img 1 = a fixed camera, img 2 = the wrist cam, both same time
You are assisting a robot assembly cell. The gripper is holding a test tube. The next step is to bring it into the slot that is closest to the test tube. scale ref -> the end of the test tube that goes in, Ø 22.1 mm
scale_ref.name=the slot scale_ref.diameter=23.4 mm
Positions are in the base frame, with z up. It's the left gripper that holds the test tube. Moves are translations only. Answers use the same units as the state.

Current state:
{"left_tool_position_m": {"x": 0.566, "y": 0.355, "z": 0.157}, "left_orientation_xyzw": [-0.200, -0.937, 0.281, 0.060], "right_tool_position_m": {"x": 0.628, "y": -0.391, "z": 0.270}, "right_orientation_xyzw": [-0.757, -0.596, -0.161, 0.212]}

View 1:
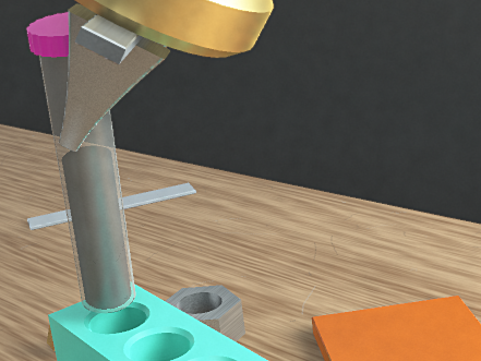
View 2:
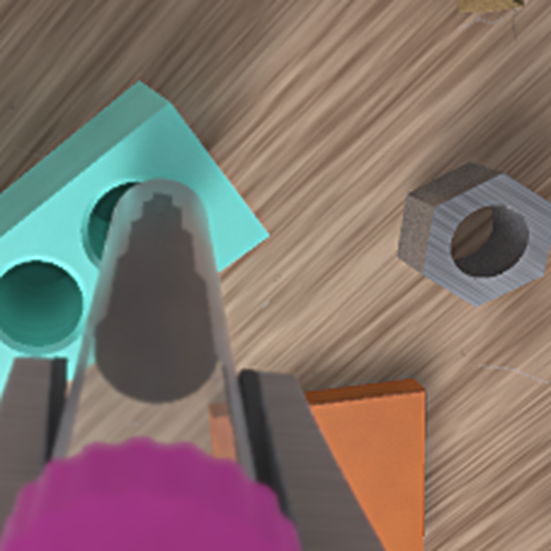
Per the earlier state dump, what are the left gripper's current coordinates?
{"x": 0.566, "y": 0.355, "z": 0.157}
